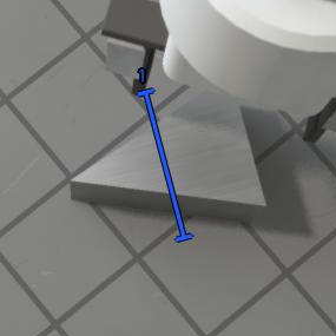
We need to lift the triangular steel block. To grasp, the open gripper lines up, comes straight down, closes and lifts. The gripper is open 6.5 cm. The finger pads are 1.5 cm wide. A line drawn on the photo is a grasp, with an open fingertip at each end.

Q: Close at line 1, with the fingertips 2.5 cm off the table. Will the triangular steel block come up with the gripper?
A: Yes
